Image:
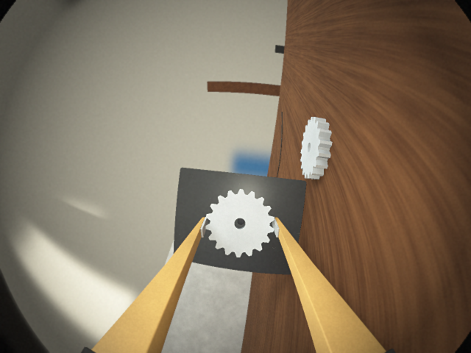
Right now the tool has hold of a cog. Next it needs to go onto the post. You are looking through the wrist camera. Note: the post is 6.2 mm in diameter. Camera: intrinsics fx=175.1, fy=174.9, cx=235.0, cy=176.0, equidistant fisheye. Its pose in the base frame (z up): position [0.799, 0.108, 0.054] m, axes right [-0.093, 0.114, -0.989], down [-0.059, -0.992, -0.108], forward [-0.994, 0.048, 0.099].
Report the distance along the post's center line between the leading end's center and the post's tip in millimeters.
Unclear from nearly end-on: probably 0 to 15 mm. A look from the side would settle it.
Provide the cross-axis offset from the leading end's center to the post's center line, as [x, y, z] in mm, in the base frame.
[0.0, 0.1, -0.3]
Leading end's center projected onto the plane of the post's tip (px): x=240, y=221
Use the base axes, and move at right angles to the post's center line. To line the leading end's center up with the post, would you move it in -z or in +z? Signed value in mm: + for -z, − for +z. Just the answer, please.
+0.3
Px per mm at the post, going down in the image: 1.2
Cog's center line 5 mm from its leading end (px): x=239, y=223
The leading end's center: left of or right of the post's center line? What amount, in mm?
Left, 0.3 mm
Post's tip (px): x=240, y=221
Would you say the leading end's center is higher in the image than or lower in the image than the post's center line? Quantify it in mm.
Lower, 0.1 mm
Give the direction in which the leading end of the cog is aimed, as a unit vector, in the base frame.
[-0.98, -0.17, 0.05]
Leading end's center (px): x=239, y=223
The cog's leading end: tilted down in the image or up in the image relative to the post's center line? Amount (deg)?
Down, 9°
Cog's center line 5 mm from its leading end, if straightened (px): x=239, y=224
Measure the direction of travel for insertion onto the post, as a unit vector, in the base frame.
[-1.00, 0.00, 0.00]
